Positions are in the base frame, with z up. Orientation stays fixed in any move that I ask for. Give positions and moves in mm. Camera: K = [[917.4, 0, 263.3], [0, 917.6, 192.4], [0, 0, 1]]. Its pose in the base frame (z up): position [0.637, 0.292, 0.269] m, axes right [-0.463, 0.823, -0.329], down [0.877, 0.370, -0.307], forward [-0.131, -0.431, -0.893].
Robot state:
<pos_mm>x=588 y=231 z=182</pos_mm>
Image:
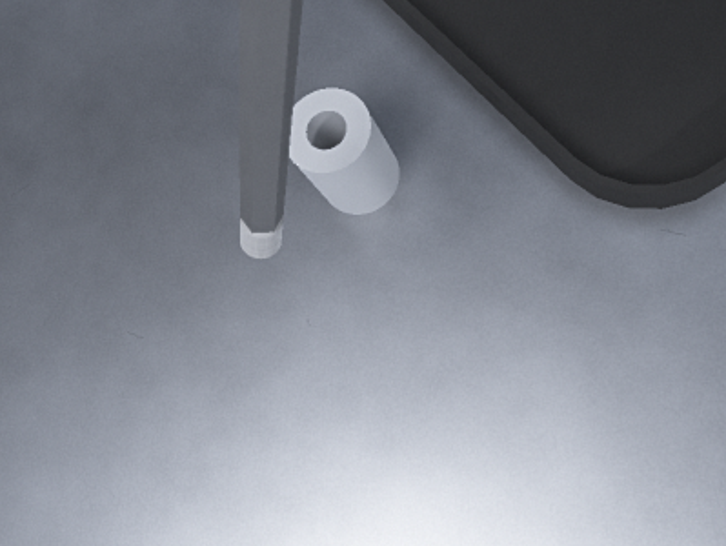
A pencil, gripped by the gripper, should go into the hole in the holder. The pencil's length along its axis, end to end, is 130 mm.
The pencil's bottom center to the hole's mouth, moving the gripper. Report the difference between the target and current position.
x=-40 y=-18 z=-43
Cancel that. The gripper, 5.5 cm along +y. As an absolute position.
x=588 y=286 z=182
